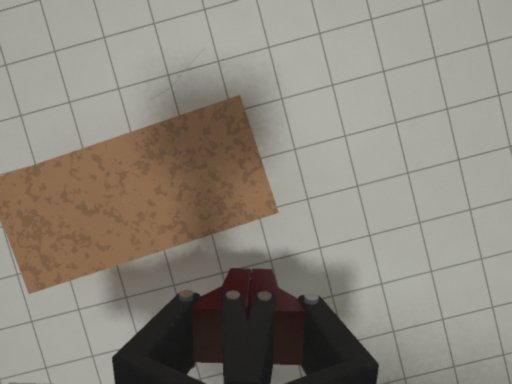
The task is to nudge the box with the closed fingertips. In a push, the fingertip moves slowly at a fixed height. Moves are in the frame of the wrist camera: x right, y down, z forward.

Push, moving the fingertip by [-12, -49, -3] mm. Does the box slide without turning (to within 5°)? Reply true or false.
false
